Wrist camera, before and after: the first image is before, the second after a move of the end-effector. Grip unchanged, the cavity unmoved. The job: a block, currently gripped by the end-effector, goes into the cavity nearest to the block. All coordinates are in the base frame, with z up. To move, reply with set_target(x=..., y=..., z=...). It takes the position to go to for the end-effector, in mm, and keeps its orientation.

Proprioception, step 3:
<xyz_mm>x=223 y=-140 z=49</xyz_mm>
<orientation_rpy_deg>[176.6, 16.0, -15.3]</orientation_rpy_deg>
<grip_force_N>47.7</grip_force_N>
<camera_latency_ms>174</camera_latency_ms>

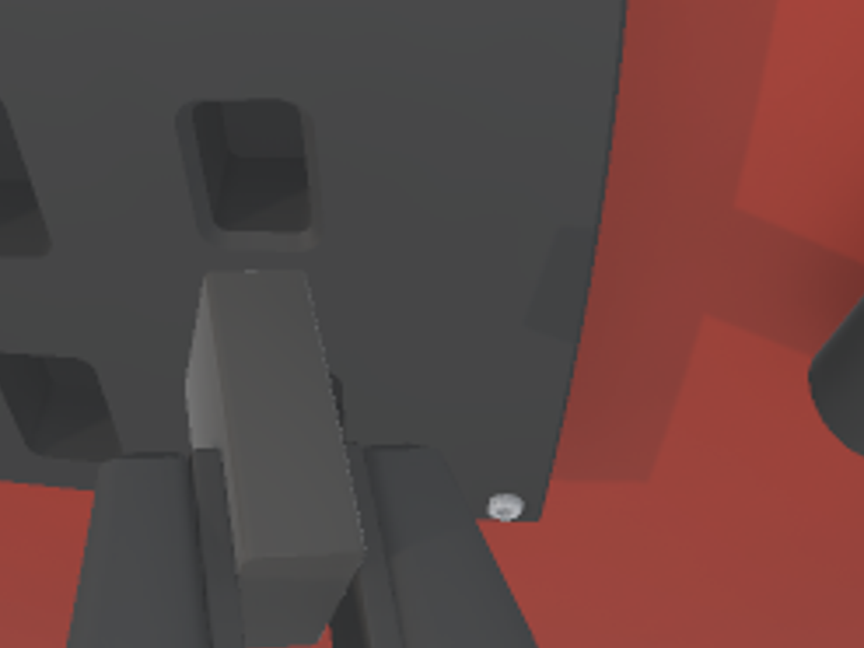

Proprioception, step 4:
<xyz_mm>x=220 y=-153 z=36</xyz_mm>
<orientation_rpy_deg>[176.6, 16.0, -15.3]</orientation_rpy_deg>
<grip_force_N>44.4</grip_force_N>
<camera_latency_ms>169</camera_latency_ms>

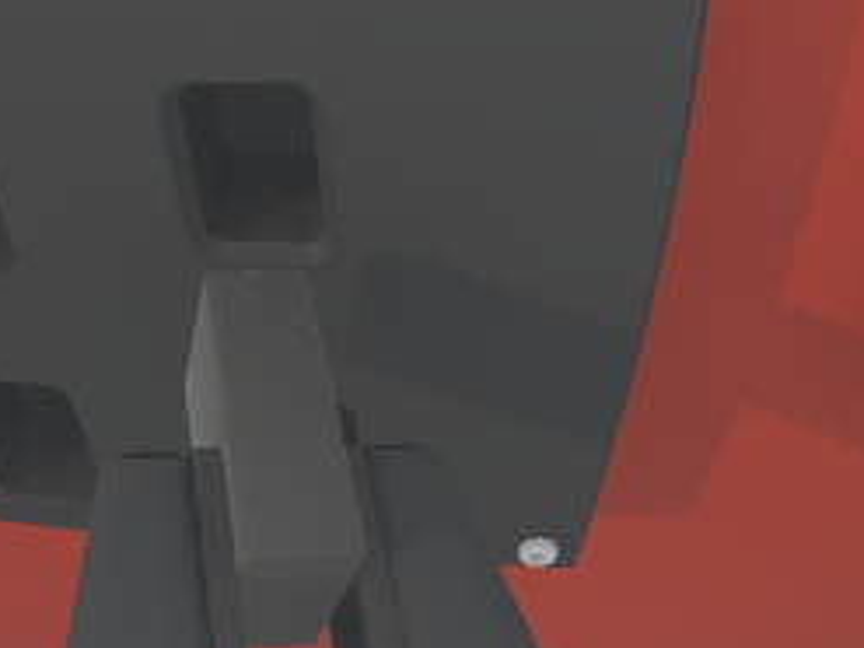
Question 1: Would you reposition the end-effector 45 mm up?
set_target(x=220, y=-153, z=81)
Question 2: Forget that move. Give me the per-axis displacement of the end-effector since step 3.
x=-3 y=-13 z=-13
